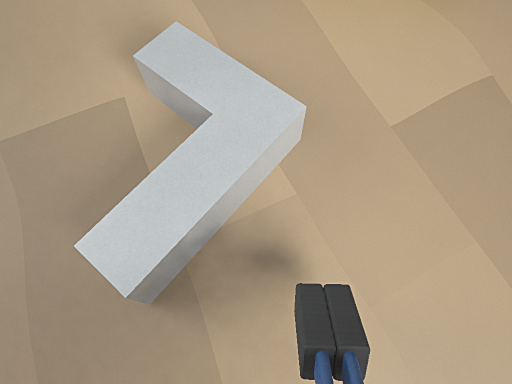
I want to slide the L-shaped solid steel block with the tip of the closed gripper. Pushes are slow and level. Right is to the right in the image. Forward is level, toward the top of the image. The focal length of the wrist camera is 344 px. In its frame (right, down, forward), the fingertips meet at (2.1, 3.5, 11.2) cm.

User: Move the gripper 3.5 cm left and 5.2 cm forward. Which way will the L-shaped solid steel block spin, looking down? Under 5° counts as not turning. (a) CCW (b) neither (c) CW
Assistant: b
